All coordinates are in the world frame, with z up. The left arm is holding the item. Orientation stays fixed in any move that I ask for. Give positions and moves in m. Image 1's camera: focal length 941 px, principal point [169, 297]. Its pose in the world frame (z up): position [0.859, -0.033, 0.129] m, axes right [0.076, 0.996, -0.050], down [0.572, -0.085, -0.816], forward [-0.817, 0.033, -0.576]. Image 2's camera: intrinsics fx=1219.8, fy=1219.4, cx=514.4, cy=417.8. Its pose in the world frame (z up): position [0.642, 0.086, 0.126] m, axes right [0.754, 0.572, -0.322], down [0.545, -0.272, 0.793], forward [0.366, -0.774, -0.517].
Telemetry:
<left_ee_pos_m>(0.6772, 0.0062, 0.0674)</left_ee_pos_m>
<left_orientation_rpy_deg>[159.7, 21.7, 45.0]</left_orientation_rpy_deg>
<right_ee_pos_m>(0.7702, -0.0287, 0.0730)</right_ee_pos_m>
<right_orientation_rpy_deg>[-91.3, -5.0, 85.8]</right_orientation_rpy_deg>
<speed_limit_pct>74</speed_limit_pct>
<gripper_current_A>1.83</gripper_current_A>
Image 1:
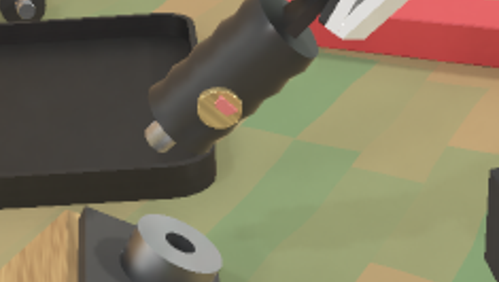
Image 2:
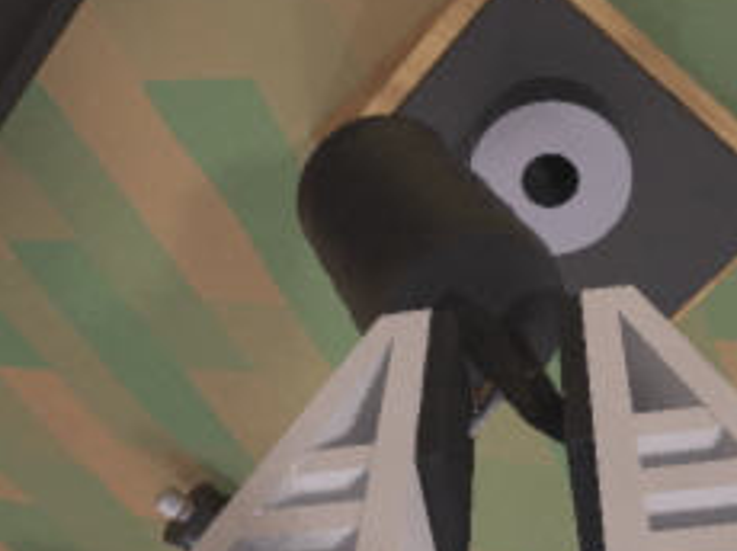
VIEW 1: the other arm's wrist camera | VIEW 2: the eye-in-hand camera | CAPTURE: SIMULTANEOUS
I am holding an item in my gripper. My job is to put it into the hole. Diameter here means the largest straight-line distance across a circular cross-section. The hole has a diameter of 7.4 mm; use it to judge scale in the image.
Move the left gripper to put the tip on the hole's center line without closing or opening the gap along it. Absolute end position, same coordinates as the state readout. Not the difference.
(0.6976, 0.0150, 0.0624)
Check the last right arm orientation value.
[-91.3, -5.0, 85.8]
